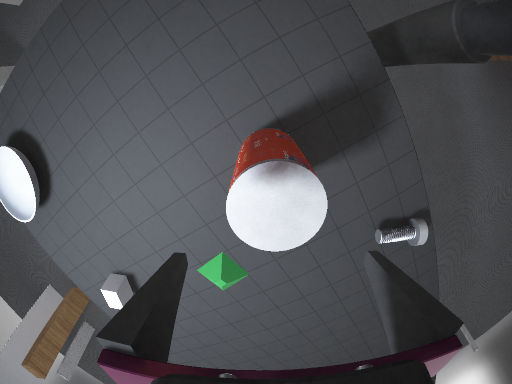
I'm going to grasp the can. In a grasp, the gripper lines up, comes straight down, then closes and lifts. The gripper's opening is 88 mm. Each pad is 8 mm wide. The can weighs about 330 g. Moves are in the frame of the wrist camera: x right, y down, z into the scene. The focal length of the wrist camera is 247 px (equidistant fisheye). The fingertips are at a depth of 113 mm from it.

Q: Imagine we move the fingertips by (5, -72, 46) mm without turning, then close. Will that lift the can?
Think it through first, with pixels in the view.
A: Open fingertips: (213, 131) and (343, 133)
Their height above the table: 99 mm
Way in: clear.
Between the pads: nothing. They close 10 mm to the side of it.
Answer: No.

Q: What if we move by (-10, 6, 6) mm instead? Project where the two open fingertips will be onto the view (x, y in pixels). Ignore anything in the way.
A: (172, 266) and (342, 266)

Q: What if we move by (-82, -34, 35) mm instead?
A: (92, 189) and (210, 189)
